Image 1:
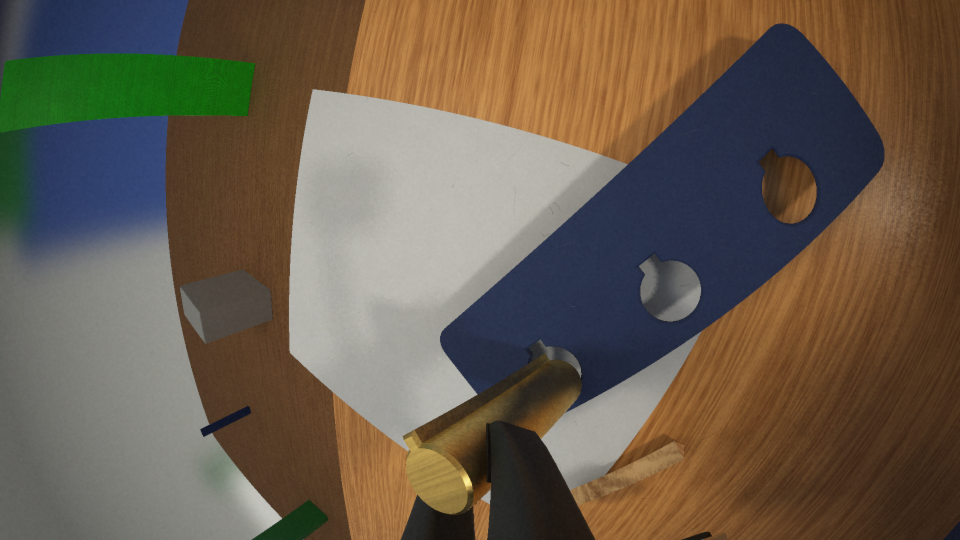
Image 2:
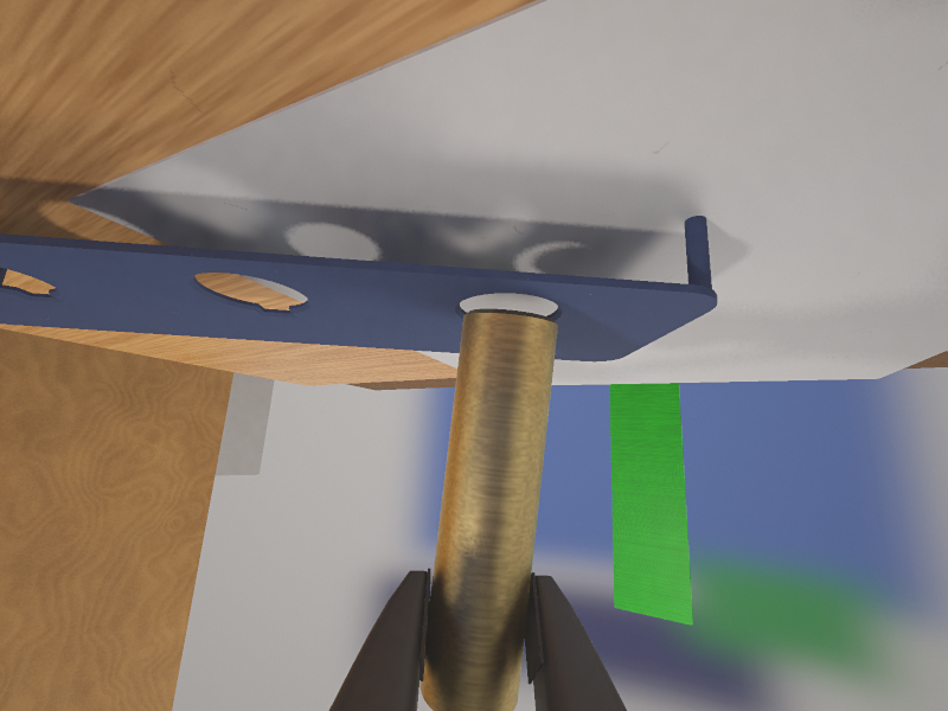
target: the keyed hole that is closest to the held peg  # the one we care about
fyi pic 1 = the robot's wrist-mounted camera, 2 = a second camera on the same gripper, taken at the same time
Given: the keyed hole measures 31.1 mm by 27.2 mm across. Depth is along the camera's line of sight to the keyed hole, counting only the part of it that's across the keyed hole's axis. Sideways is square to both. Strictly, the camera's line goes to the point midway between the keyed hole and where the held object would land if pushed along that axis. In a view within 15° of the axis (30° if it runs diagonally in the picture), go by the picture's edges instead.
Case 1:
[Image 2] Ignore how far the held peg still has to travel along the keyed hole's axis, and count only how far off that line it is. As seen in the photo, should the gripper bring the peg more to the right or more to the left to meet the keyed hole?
It should bring it more to the left.
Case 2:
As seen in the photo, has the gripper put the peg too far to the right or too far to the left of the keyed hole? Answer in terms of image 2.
It has put it too far to the right.
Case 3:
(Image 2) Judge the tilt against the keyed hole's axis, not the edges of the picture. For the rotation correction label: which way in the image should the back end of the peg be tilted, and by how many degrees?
Right, 4.5°
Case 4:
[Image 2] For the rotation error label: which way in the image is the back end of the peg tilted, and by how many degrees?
Left, 4.5°
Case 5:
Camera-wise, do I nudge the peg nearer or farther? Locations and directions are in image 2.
farther
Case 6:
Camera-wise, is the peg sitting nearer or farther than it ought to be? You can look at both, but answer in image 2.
nearer
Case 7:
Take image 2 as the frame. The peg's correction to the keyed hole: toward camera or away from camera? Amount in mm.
Away from camera, 5 mm.
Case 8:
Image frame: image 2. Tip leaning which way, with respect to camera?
Toward the camera.
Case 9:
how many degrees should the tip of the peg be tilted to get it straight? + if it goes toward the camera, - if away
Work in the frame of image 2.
-9.7°
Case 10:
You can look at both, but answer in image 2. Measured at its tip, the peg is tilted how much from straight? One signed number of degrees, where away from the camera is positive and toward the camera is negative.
-9.7°
